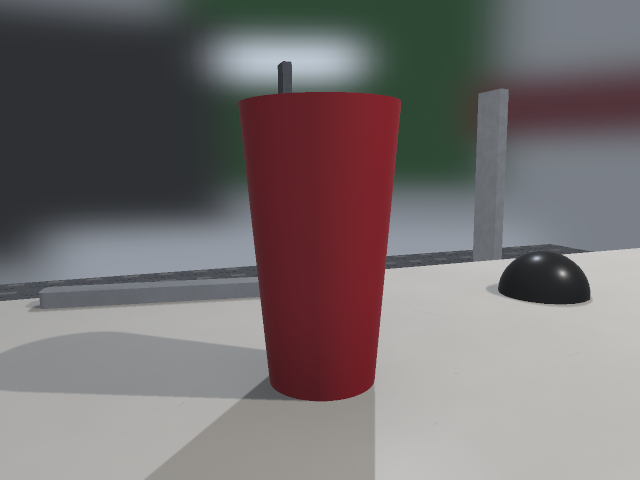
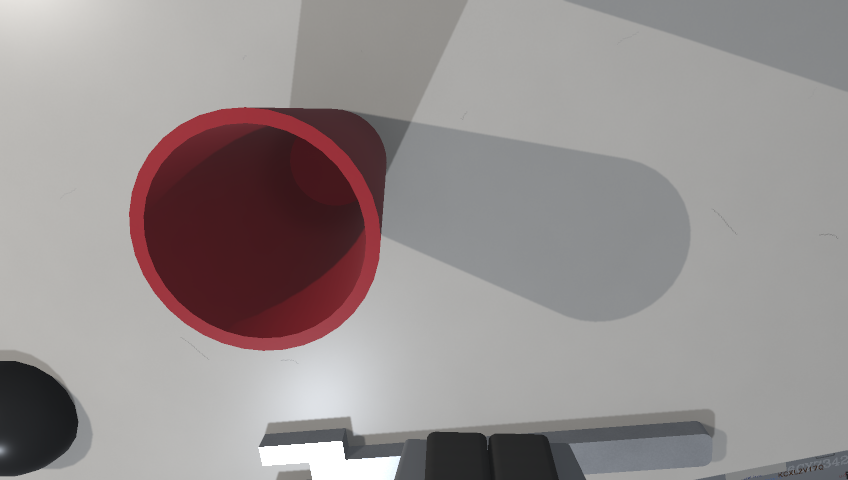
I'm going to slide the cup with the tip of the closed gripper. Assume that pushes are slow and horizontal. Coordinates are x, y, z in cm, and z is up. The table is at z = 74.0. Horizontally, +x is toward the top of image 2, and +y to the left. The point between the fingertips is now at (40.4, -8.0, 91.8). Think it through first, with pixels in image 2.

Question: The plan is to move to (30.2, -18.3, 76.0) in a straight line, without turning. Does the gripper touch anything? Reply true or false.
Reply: Path of the gripper's tip: (485, 478) to (697, 436)
Height above the table: 17.8 cm to 2.0 cm
Nothing is in the way.
Answer: false
